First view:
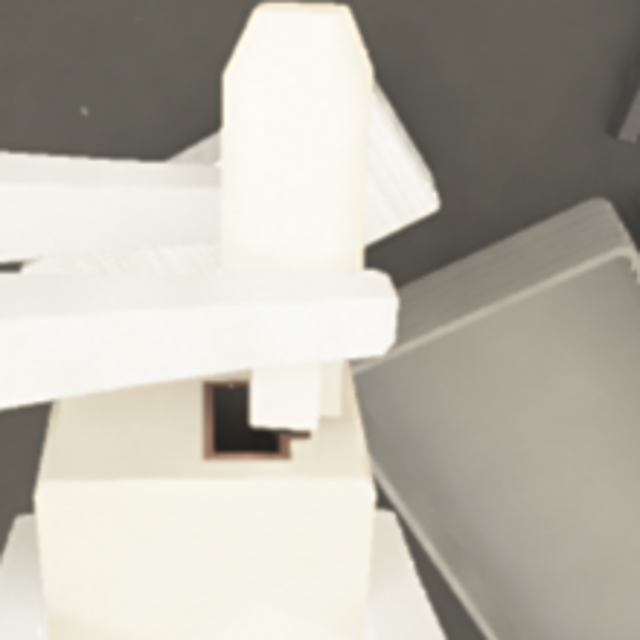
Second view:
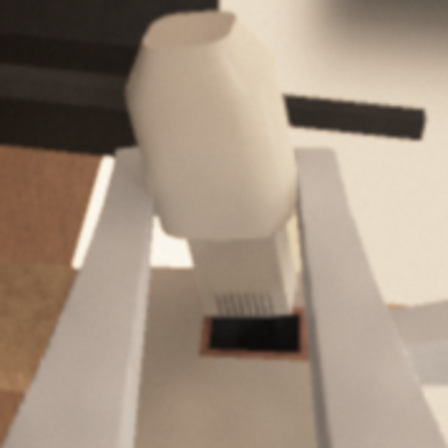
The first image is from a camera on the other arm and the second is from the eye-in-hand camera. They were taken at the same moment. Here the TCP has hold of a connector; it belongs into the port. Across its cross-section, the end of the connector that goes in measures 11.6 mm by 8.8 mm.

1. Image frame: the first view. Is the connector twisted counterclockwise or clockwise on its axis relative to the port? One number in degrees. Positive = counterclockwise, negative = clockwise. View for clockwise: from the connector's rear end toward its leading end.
-8
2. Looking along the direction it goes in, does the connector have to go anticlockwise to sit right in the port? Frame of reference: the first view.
Yes
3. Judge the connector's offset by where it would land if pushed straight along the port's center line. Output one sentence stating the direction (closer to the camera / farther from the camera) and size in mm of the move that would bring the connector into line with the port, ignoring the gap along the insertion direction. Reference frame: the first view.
Move it 1.0 mm closer to the camera.
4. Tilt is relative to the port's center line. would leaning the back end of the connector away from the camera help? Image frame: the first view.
no
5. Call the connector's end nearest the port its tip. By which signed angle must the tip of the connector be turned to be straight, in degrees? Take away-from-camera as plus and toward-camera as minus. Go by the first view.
+11°
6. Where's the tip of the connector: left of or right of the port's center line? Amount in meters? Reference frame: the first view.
Right, 0.0044 m
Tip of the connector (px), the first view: (287, 404)
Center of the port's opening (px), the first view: (245, 418)
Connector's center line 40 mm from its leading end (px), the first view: (302, 18)
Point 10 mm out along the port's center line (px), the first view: (246, 338)
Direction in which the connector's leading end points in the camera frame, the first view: [-0.02, 0.96, 0.28]
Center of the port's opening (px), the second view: (255, 331)
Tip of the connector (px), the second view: (252, 298)
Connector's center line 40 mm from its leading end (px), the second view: (191, 35)
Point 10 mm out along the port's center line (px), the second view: (256, 270)
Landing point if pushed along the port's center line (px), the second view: (252, 305)
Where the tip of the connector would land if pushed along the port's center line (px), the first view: (286, 414)
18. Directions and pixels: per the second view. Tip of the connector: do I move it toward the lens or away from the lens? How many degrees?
Away from the lens, 2°
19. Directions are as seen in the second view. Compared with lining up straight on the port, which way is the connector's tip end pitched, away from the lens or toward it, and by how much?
Toward the lens, 2°
